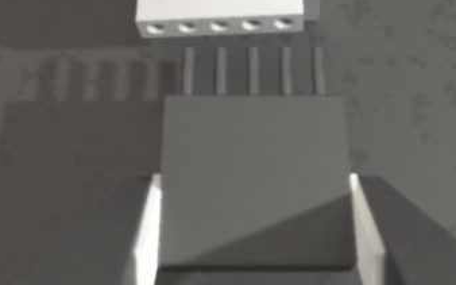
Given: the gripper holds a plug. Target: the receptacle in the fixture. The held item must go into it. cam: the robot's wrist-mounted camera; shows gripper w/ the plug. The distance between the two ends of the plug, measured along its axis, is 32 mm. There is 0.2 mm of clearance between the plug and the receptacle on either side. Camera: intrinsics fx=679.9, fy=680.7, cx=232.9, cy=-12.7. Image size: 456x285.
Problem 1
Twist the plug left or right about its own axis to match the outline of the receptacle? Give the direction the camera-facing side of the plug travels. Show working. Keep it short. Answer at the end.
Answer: Across its leading end, its midline runs from (182, 49) to (322, 49)
Matched to the receptacle, that would run from (183, 52) to (323, 47)
So it's rolled about 5° right
So: Left
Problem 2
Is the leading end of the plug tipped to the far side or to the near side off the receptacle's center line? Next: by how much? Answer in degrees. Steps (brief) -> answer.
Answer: Leading end at (252, 49)
30 mm back along its center line: (256, 249)
If it were straight, that would be at (256, 249)
The difference has a component of 0.4 px to the far side
At about 1.46 px/mm, that's 0.4 / 1.46 = 0.3 mm
Its back end leans asin(0.3 / 30) = 1° that way, so its leading end points to the near side
So: 1° to the near side
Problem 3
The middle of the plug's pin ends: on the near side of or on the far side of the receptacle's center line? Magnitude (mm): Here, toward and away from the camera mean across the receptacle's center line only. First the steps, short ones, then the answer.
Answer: Leading end at (252, 49), receptacle at (220, 26)
Gap along the axis ≈ 3.0 mm
Pushed straight in, it lands at (252, 32)
Its miss has a component of 7.0 px to the far side
Scale that way ≈ 2.96 px/mm
Offset = 7.0 / 2.96 = 2.4 mm
So: 2.4 mm to the far side
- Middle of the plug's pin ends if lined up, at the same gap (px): (220, 43)
